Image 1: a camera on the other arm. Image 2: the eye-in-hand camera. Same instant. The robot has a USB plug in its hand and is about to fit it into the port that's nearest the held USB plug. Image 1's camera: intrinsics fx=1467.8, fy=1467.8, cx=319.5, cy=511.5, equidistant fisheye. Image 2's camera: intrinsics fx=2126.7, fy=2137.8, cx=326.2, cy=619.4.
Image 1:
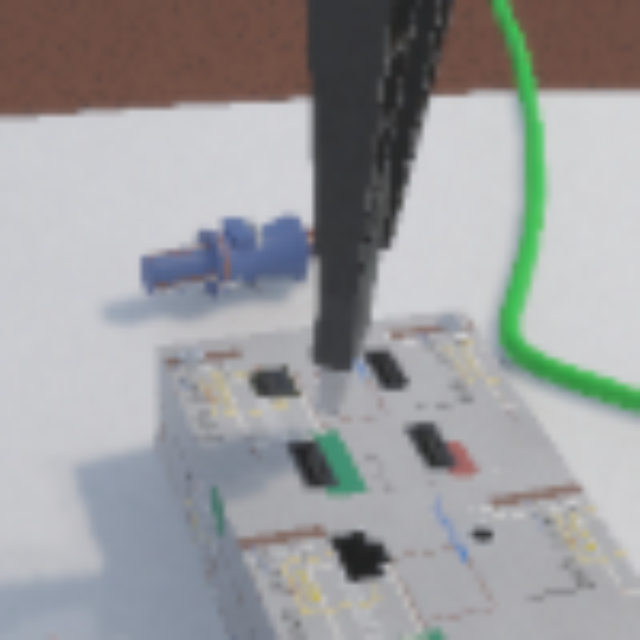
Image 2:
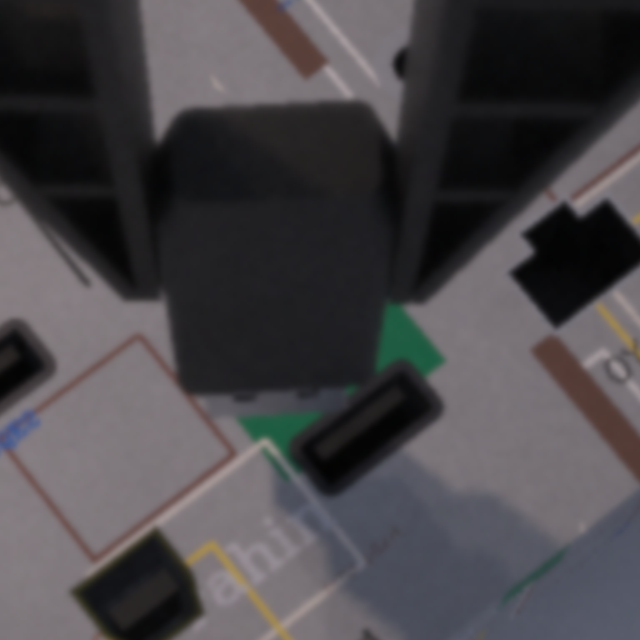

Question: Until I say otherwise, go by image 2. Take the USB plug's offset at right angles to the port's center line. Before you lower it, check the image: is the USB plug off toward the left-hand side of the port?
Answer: Yes
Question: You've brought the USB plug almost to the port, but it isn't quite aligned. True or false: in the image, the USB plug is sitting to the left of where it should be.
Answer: True
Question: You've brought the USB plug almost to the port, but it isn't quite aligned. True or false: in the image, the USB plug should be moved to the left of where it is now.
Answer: False
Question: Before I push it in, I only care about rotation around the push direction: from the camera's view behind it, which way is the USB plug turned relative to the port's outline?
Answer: Clockwise
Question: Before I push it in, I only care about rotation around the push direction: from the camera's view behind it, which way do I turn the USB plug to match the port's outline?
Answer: Counterclockwise
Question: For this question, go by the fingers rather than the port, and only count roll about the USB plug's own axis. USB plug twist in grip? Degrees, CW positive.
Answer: -4.0°
